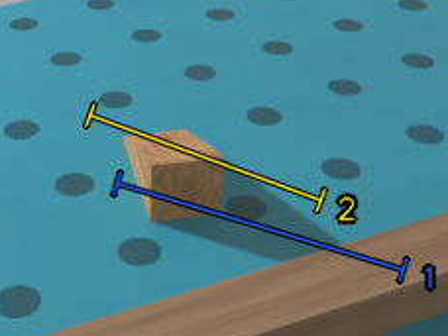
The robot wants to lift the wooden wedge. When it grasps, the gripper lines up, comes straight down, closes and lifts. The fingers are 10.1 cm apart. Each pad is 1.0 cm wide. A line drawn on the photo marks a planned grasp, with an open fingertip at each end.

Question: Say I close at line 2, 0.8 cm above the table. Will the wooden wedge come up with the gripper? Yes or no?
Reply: No
